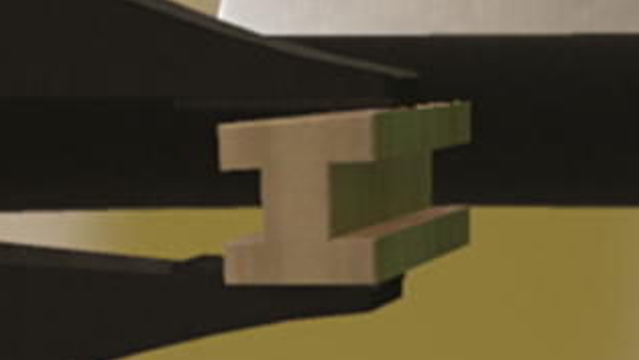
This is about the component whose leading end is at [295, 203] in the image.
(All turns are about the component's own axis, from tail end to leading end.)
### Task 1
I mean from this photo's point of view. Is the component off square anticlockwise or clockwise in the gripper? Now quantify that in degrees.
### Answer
anticlockwise, 5 degrees
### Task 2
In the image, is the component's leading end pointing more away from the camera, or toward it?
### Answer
toward
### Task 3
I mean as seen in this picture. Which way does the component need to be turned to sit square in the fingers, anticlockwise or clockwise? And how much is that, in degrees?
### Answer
clockwise, 5 degrees
